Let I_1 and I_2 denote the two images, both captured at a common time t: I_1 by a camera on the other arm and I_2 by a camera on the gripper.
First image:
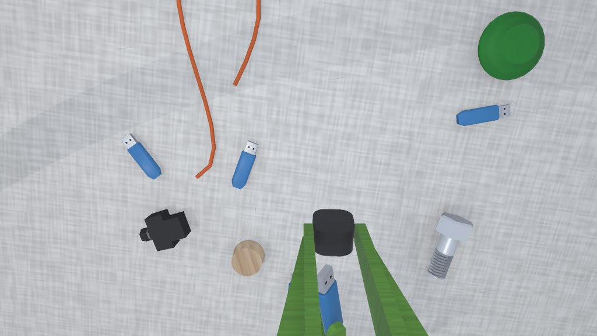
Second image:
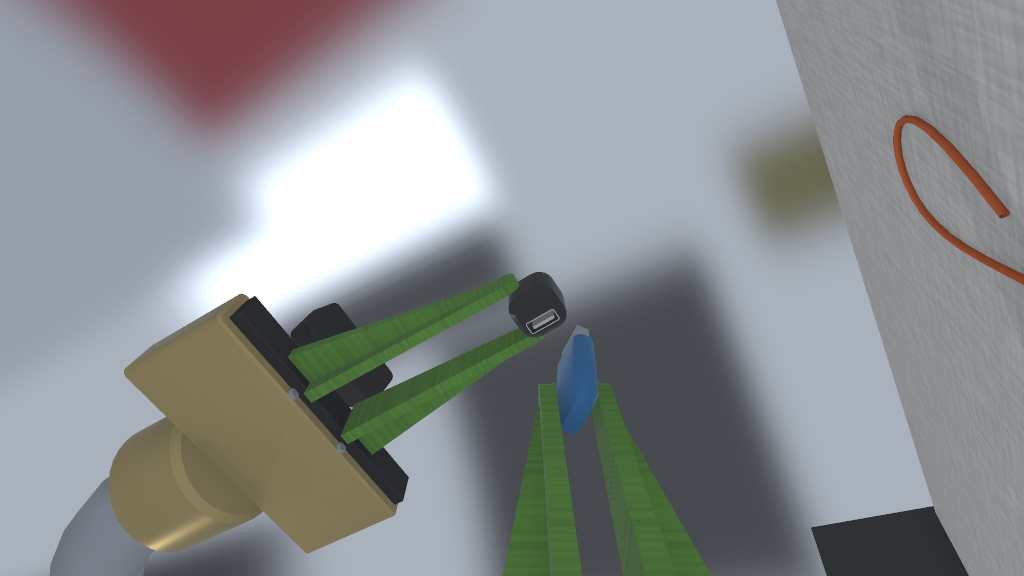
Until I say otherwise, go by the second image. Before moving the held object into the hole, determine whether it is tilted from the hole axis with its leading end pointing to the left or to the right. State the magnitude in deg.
right, 4 deg
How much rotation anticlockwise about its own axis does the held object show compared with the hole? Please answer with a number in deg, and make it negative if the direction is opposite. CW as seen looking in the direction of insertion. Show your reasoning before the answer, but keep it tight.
Across its leading end, its midline runs from (569, 338) to (580, 344)
Matched to the hole, that would run from (571, 336) to (578, 346)
So it's rolled about 32° anticlockwise
=> 32
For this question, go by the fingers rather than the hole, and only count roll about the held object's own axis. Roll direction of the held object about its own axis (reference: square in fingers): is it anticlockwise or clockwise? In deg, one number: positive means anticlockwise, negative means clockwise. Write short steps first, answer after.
Across its leading end, its midline runs from (569, 338) to (580, 344)
Square in the fingers, that would run from (568, 341) to (581, 341)
So it's rolled about 25° clockwise
=> -25
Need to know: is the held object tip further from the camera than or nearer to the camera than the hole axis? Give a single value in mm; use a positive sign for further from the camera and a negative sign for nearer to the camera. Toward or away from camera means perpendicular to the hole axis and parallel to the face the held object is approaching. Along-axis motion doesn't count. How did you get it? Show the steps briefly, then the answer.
The second image: leading end at (575, 341), hole at (542, 321)
The first image: leading end at (323, 271), hole at (324, 245)
Let g be the gap along the axis, d the offset away from the second image's camera, and s the offset to the right in the second image
s ≈ 10.7 mm
In the second image it looks 8.0 mm out along the axis: 0.47 g + 0.88 d - 0.05 s = 8.0
In the first image it looks 14.5 mm out along the axis: 0.78 g + 0.27 d - 0.56 s = 14.5
Solving: g = 28.1 mm, d = -5.3 mm
=> -5.3
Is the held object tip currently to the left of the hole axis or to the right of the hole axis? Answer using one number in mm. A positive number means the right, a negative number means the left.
10.7
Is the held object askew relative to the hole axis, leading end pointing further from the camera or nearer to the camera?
further
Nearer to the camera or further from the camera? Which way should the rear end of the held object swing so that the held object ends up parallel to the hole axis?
further
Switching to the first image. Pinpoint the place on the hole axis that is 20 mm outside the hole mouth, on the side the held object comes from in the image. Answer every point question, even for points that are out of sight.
(323, 275)
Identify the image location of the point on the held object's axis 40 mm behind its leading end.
(332, 319)
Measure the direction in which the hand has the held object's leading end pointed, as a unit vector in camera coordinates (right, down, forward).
[-0.17, -0.90, -0.40]
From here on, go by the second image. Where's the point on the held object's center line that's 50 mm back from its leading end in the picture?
(576, 413)
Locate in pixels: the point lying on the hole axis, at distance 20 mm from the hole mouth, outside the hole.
(545, 347)
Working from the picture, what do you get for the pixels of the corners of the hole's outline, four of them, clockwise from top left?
(526, 324), (552, 309), (559, 318), (532, 333)
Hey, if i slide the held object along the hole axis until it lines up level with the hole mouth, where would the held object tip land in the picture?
(567, 305)
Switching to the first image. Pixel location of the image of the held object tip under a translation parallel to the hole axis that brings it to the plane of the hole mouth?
(325, 232)
